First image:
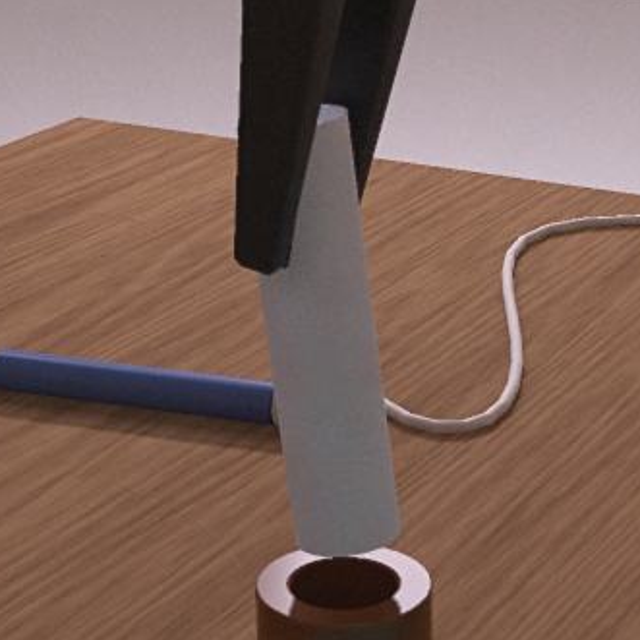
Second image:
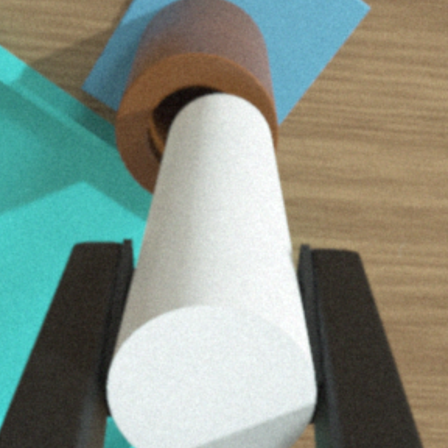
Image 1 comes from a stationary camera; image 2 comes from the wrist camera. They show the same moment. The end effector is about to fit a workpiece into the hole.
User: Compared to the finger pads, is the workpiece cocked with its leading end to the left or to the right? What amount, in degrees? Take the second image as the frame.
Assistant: 0°

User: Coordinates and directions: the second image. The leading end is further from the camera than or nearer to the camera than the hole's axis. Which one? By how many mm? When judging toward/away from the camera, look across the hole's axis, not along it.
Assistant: Nearer, 2 mm

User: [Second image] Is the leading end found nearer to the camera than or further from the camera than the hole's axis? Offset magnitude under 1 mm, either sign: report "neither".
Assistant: Nearer

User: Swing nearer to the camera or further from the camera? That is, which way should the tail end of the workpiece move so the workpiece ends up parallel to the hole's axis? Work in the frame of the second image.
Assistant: Further

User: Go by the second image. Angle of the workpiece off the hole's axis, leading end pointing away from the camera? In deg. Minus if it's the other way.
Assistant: 7

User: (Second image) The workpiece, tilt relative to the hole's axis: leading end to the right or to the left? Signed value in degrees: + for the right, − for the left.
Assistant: 1

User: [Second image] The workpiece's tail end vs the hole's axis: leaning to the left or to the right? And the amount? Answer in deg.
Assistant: Left, 1°

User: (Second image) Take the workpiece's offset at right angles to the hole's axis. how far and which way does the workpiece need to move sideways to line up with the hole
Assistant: 5 mm left

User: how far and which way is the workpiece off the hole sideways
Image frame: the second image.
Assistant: 5 mm right
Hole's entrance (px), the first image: (343, 582)
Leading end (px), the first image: (348, 534)
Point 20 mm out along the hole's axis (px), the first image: (342, 495)
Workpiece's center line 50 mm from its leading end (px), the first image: (317, 309)
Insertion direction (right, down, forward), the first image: [0.01, 0.95, 0.32]
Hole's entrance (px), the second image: (196, 136)
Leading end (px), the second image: (219, 146)
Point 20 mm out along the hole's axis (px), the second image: (193, 176)
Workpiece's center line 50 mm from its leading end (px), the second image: (216, 242)
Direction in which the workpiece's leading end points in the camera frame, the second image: [0.03, -0.48, 0.88]
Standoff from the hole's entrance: 8 mm
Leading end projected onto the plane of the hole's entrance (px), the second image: (219, 131)
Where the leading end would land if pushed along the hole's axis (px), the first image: (348, 571)

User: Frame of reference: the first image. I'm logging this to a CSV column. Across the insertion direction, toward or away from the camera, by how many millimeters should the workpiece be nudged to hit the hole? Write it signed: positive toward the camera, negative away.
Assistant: 5

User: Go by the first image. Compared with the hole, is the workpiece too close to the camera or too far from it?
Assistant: Too far

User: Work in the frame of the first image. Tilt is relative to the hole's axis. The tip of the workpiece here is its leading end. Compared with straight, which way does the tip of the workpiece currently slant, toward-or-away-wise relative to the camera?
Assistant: Toward the camera
